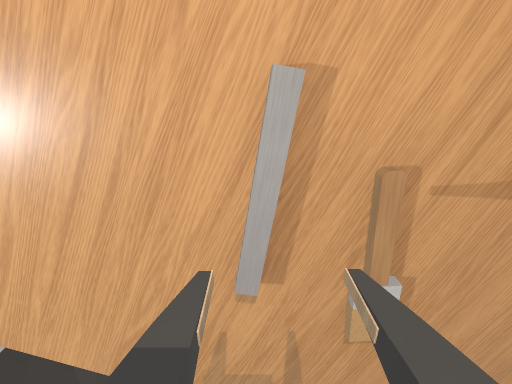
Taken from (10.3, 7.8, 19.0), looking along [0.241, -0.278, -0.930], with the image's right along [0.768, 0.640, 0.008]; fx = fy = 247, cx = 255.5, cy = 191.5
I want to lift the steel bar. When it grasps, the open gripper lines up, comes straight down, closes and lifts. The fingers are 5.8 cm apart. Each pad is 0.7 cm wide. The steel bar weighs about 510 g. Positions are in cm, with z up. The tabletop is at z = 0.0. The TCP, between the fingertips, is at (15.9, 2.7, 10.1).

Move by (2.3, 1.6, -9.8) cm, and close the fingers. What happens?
A finger hits the steel bar on the way in.

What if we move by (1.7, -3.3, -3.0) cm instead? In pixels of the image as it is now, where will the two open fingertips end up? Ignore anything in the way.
(211, 289) and (306, 288)

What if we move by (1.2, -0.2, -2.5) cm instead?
(236, 258) and (340, 256)

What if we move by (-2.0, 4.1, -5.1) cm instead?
(241, 152) and (343, 151)

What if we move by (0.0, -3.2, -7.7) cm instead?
(203, 233) and (279, 232)

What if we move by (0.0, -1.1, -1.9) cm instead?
(207, 263) and (316, 261)

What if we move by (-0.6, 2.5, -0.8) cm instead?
(239, 221) and (371, 219)

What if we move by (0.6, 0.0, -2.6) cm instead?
(230, 249) and (335, 247)
